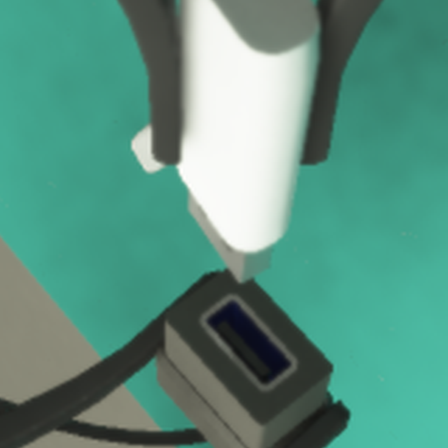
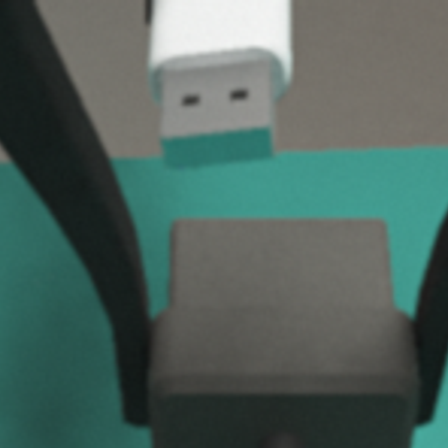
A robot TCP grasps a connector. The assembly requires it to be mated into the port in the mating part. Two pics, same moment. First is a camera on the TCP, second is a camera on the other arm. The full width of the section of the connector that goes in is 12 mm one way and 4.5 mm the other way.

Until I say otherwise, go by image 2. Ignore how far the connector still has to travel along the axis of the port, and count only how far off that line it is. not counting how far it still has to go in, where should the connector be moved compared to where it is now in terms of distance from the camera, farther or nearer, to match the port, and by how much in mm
nearer, 1 mm
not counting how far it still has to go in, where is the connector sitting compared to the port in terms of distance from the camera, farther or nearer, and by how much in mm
farther, 1 mm
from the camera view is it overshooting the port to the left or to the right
to the left
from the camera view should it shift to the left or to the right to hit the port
to the right
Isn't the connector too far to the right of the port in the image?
No
